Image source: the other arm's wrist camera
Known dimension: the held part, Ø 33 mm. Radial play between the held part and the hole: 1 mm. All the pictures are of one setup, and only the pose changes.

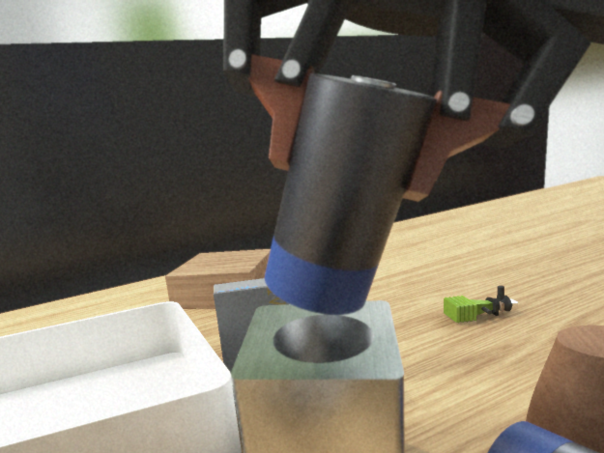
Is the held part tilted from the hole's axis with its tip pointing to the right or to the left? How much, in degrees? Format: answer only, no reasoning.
19 degrees left

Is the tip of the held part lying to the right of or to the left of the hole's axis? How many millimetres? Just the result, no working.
1 mm left

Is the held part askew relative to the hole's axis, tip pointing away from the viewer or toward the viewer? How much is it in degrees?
5 degrees away

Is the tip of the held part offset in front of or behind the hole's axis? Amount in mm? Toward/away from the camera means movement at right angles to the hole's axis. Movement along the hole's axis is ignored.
7 mm in front
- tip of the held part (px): x=314, y=288
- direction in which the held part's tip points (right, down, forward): [-0.16, 0.87, 0.47]

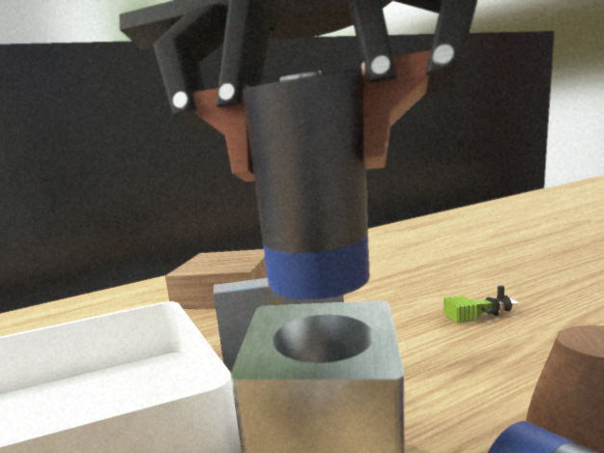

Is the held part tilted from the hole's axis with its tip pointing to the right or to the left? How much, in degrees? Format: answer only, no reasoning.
0 degrees

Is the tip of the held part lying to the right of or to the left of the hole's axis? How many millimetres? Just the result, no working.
0 mm

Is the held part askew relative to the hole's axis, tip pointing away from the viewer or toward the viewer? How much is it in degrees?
0 degrees

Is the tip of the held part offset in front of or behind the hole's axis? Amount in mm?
2 mm in front
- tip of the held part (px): x=318, y=279
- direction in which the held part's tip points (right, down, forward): [0.15, 0.92, 0.37]

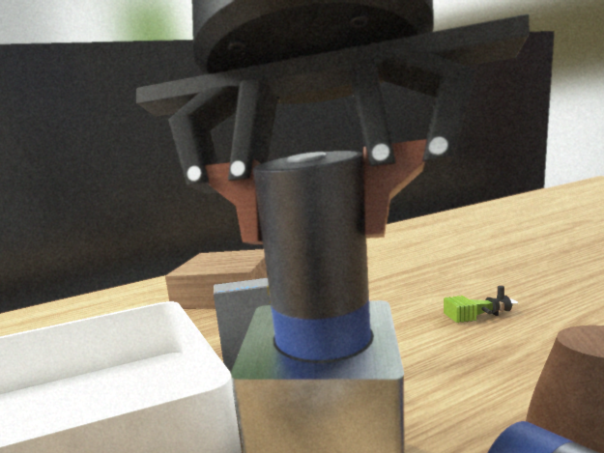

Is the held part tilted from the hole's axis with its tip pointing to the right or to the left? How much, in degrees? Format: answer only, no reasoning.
0 degrees

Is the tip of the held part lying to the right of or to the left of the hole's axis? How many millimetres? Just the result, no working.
0 mm

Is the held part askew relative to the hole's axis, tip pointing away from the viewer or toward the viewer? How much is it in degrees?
0 degrees

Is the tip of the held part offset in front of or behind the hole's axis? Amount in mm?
0 mm
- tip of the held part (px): x=322, y=336
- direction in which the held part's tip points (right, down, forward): [0.15, 0.92, 0.37]

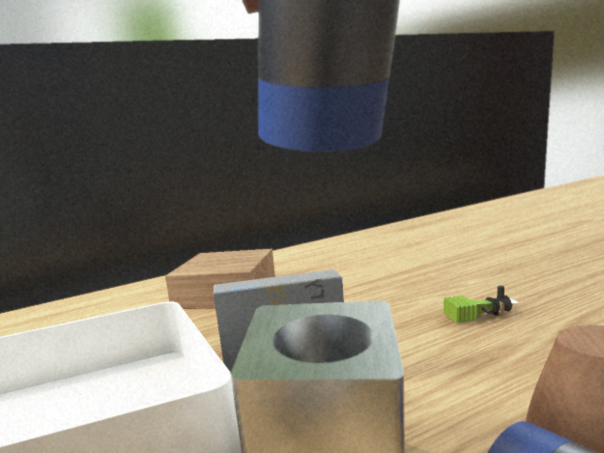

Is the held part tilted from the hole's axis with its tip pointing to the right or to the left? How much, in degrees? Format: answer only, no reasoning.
8 degrees left

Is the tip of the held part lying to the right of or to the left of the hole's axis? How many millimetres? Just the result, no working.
4 mm right

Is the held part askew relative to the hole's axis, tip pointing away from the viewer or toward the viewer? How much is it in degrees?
11 degrees away

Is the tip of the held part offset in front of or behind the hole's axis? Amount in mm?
10 mm in front
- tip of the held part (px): x=318, y=134
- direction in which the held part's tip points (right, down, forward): [0.03, 0.83, 0.56]

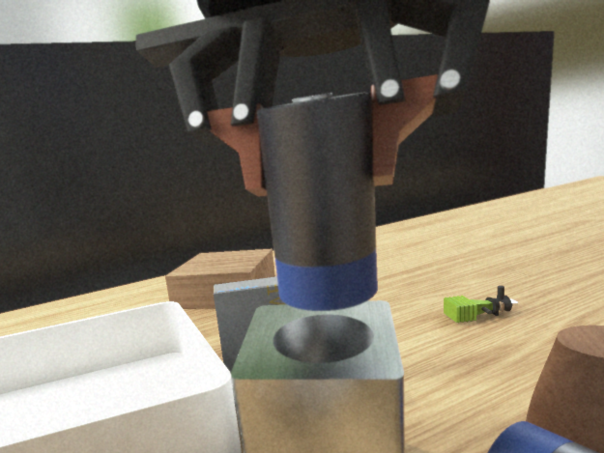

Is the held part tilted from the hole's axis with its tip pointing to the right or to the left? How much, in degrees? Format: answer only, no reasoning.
0 degrees

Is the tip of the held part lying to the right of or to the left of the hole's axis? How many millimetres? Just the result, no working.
3 mm right

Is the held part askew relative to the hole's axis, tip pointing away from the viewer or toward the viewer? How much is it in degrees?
0 degrees

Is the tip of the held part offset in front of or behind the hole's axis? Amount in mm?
2 mm behind
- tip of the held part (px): x=327, y=290
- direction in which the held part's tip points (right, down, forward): [0.15, 0.92, 0.37]

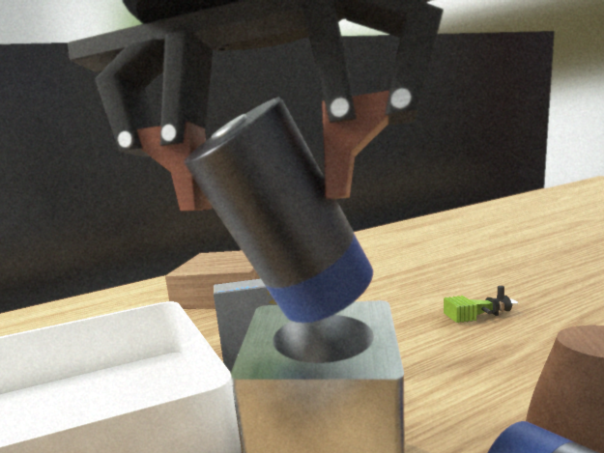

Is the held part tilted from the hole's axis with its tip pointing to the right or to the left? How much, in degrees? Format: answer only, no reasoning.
23 degrees right

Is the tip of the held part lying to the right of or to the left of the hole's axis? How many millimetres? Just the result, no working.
3 mm right

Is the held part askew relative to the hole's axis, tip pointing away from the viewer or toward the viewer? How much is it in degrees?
8 degrees away

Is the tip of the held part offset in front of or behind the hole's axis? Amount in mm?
0 mm
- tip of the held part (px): x=327, y=290
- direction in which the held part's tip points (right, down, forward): [0.53, 0.76, 0.37]

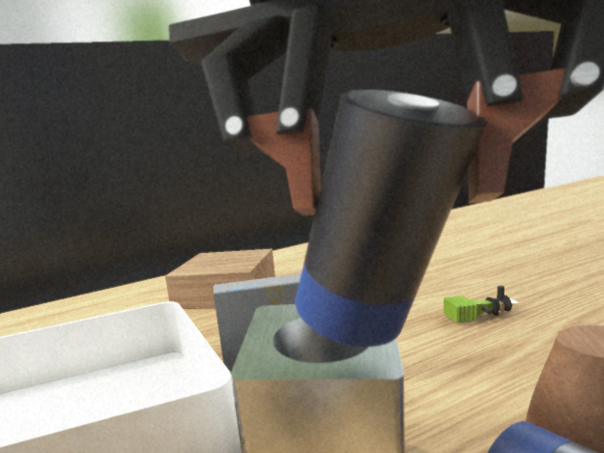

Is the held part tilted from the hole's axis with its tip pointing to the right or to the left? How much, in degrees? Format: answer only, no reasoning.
16 degrees left

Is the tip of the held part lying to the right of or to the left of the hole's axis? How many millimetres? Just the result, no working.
9 mm right

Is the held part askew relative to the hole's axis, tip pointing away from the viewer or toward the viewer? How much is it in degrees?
11 degrees away

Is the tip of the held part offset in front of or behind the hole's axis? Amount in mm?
14 mm in front
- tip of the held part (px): x=347, y=311
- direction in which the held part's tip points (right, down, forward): [-0.10, 0.82, 0.57]
